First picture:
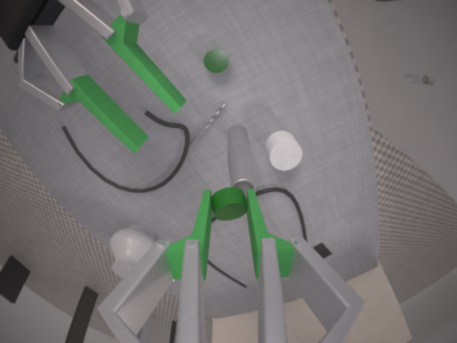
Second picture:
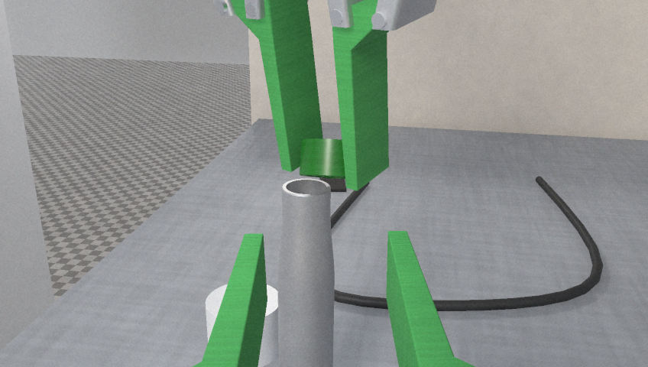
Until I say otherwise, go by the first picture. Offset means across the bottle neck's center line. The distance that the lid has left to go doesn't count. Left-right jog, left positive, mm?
-12 mm

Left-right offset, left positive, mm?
12 mm

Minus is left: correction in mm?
12 mm

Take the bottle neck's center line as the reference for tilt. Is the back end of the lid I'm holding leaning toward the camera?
No.

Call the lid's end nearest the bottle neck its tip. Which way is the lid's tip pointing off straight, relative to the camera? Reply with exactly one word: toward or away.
toward

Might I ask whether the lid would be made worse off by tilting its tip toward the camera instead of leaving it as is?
Yes

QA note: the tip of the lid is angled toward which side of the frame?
Left
